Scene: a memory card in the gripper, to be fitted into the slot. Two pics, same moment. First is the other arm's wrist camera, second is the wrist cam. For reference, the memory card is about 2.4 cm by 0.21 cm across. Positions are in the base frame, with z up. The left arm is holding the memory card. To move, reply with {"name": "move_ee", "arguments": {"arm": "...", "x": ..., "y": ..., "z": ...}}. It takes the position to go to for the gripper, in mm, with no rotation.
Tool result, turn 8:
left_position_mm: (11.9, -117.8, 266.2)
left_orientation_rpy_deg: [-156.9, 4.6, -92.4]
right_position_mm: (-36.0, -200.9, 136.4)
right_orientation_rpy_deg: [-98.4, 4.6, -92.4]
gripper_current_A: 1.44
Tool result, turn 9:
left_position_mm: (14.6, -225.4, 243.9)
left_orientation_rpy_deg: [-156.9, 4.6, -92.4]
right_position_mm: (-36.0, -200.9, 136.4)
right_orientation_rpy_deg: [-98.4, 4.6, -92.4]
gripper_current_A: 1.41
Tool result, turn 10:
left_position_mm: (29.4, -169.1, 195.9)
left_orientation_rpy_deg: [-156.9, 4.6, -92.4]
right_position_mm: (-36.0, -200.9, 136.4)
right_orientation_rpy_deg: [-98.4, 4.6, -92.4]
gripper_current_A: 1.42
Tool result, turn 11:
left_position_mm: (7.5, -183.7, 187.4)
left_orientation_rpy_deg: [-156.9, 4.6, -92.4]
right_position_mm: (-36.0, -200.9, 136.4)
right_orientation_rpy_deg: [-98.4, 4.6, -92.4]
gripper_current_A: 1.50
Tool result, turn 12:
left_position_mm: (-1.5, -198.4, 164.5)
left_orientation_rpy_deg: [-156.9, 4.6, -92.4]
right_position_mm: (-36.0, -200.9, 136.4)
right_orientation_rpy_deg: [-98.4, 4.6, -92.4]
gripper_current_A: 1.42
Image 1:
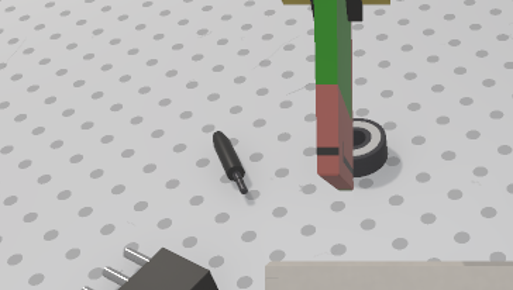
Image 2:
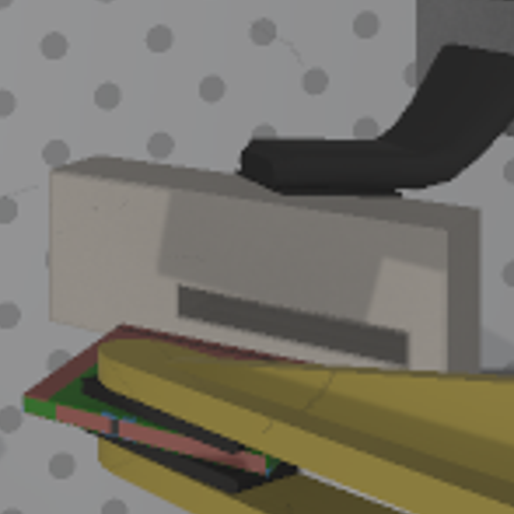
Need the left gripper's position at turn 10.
(29.4, -169.1, 195.9)
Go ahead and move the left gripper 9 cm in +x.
{"name": "move_ee", "arguments": {"arm": "left", "x": 88.5, "y": -198.4, "z": 164.5}}
